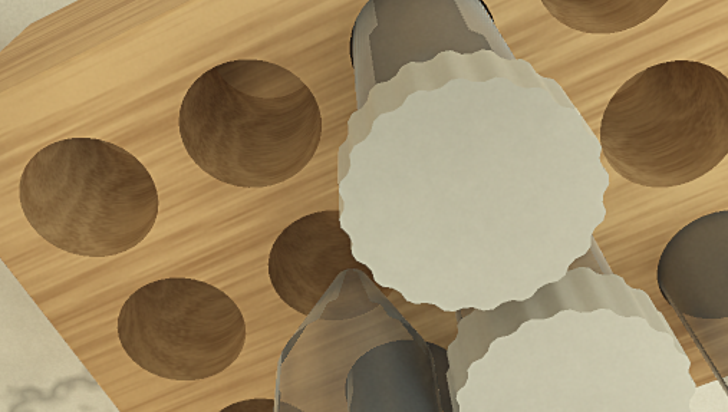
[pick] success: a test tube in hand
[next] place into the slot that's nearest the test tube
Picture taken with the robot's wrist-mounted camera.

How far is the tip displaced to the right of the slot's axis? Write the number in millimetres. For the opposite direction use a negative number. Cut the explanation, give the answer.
3.3
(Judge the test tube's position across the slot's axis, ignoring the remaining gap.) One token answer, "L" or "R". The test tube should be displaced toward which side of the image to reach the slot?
L
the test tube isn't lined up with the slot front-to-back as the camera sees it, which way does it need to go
back, away from the camera
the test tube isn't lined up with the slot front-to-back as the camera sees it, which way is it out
forward, toward the camera
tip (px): (351, 282)
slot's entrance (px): (334, 266)
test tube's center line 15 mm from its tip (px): (354, 340)
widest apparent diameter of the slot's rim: 132 px
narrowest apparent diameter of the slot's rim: 109 px
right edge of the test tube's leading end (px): (368, 282)
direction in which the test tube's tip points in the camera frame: [-0.02, -0.39, 0.92]
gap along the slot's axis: 9.6 mm
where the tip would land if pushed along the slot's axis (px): (350, 252)
